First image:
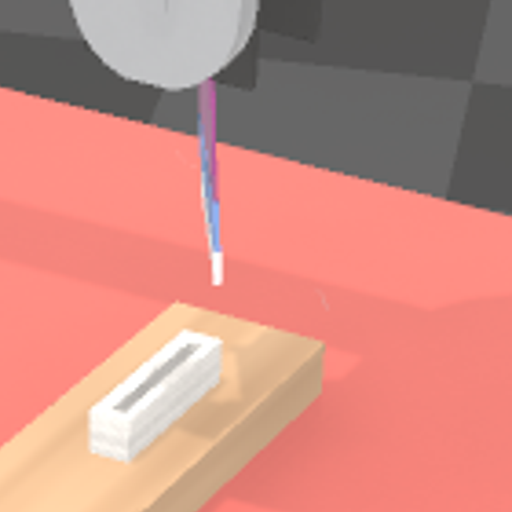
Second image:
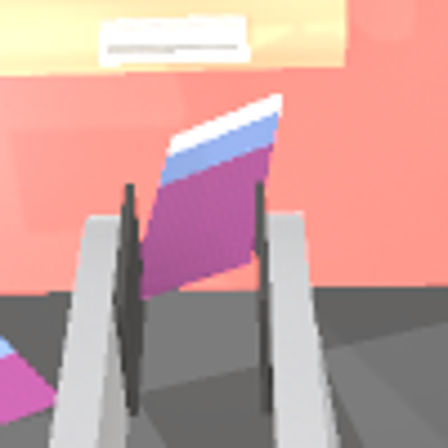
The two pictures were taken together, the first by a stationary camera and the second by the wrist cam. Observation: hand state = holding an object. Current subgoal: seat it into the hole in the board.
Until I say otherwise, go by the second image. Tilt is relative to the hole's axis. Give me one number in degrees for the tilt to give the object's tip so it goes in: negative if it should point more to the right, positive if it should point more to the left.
+9°
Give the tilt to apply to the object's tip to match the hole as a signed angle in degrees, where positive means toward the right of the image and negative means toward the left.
-9°
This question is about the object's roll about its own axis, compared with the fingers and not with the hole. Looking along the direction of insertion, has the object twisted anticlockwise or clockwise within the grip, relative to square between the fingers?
anticlockwise
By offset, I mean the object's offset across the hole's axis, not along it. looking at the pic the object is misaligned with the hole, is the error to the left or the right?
to the right
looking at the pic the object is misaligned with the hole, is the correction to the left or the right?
to the left
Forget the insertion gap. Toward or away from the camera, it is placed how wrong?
Too far away from the camera
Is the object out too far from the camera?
Yes
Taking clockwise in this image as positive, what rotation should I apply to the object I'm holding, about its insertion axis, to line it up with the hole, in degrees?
+31°
